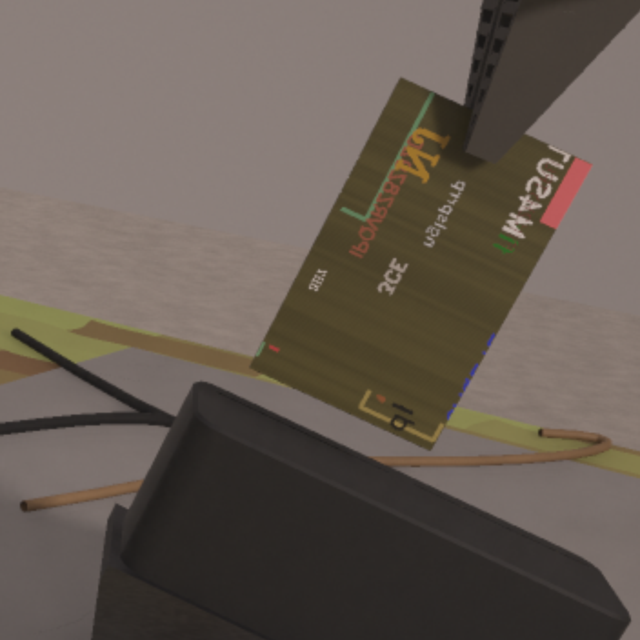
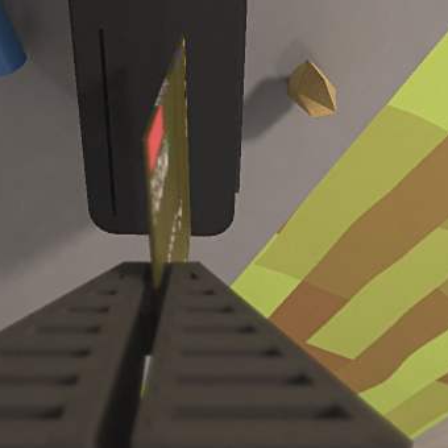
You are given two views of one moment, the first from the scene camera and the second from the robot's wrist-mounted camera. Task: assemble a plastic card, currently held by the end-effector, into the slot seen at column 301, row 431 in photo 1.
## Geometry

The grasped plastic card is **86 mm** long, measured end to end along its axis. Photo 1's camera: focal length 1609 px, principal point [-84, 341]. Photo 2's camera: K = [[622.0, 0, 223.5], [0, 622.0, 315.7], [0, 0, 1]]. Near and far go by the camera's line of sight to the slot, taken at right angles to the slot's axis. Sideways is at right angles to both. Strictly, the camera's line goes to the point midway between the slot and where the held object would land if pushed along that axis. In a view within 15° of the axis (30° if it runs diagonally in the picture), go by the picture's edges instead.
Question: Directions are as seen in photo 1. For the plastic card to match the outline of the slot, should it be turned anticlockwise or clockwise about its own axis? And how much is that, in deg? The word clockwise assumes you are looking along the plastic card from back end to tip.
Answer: 2° clockwise

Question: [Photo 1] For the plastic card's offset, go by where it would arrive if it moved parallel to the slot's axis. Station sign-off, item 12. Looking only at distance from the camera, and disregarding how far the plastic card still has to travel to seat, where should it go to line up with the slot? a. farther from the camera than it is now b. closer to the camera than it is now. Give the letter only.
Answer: a

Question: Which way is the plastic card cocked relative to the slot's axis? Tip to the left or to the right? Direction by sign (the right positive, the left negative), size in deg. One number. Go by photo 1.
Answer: 0

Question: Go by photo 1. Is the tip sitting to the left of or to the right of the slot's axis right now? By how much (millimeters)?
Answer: 6.1 mm right
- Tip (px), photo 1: [339, 409]
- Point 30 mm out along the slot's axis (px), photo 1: [350, 340]
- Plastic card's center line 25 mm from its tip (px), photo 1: [383, 328]
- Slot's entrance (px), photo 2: [108, 130]
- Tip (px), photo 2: [186, 143]
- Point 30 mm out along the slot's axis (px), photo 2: [89, 164]
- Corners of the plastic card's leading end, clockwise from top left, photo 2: [181, 41], [184, 41], [190, 229], [187, 229]
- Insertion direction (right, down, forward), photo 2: [0.00, -0.54, 0.84]
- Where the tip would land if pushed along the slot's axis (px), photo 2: [189, 127]
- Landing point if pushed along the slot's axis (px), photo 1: [312, 458]
